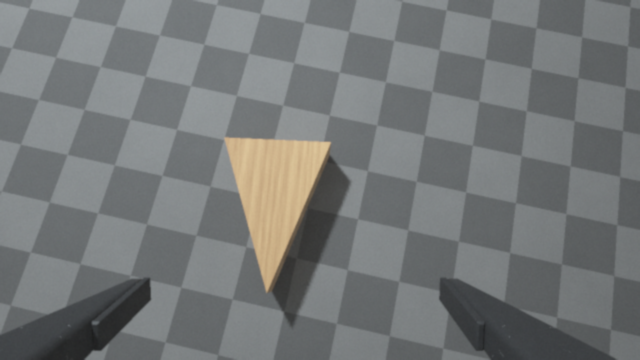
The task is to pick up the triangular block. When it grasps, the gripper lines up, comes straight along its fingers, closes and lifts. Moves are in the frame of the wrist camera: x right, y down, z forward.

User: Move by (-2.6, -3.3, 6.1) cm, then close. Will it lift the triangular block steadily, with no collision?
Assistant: Yes.
